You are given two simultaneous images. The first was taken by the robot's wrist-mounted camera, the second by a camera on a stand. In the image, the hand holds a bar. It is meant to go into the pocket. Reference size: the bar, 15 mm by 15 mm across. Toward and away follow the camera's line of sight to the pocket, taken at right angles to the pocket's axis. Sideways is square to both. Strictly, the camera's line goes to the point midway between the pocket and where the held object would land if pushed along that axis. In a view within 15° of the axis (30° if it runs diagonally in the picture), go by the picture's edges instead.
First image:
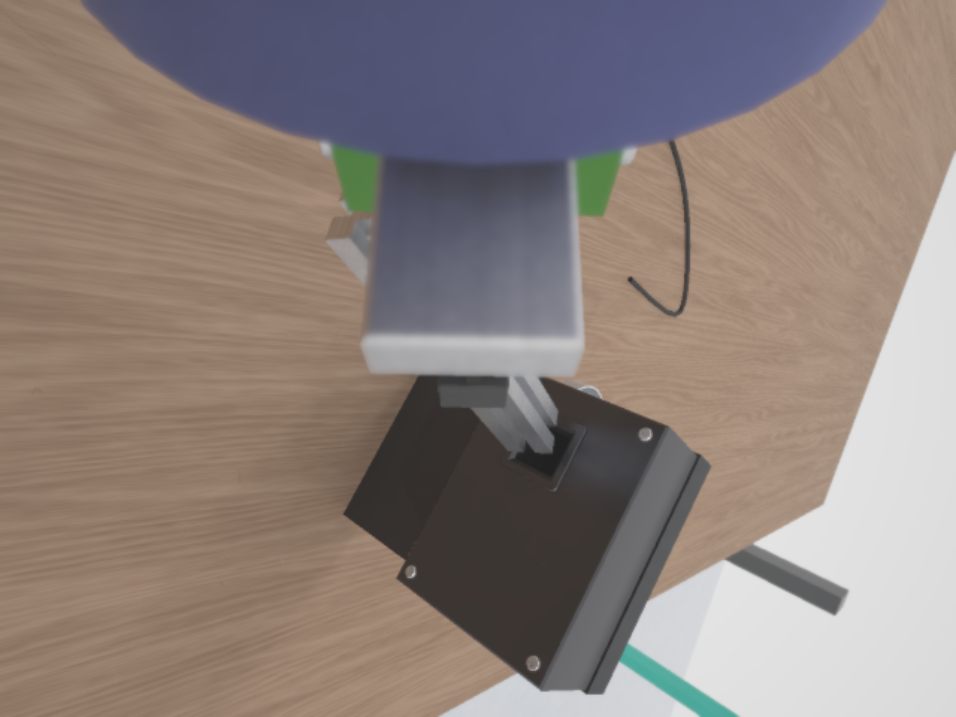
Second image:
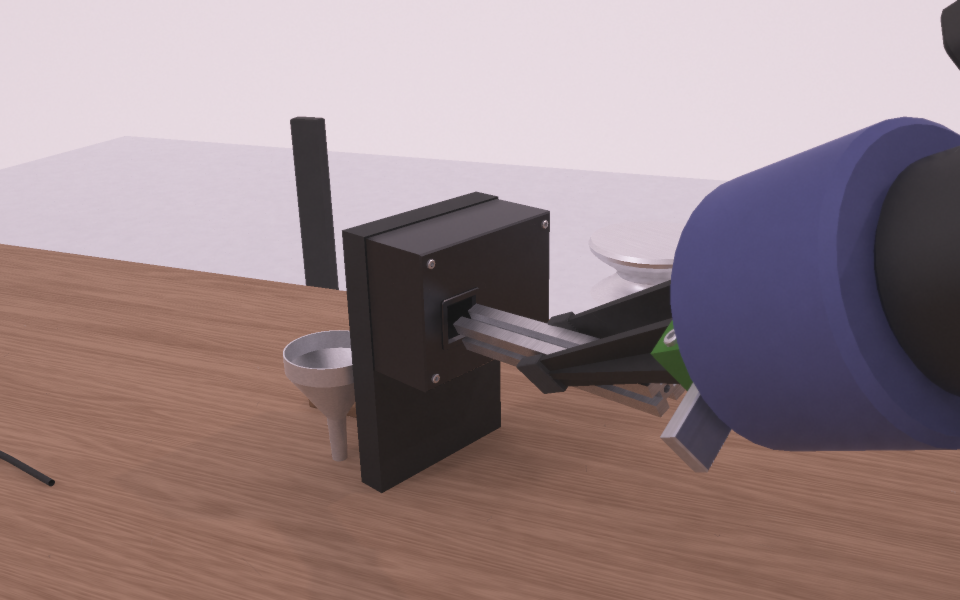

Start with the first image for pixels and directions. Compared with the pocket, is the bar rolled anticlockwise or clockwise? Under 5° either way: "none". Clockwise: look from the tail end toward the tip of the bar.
Anticlockwise
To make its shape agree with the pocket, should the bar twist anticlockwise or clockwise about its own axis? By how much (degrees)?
23° clockwise
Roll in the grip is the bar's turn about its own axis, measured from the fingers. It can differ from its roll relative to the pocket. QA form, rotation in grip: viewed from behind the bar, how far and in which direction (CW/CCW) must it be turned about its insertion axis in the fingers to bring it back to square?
8° CCW
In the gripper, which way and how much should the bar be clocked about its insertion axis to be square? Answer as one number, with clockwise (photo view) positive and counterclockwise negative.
-8°
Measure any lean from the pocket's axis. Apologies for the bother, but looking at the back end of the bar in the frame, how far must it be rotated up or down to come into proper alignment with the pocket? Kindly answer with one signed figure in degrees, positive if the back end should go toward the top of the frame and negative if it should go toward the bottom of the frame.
-9°
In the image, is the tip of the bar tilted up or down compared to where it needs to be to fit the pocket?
down
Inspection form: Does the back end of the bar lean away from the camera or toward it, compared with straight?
The back end leans 5° toward the camera.
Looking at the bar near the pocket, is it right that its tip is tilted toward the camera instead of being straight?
No
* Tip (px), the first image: (533, 431)
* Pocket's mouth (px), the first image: (541, 445)
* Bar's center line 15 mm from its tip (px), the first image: (519, 412)
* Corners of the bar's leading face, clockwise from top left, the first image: (515, 409), (557, 410), (552, 453), (508, 451)
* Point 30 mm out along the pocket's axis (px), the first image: (499, 418)
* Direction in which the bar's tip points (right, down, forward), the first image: [0.34, 0.47, 0.82]
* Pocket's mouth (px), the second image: (462, 319)
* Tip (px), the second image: (471, 326)
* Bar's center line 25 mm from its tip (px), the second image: (506, 337)
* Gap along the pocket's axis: 8 mm
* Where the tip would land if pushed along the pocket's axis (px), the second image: (458, 321)
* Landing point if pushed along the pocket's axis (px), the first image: (543, 438)
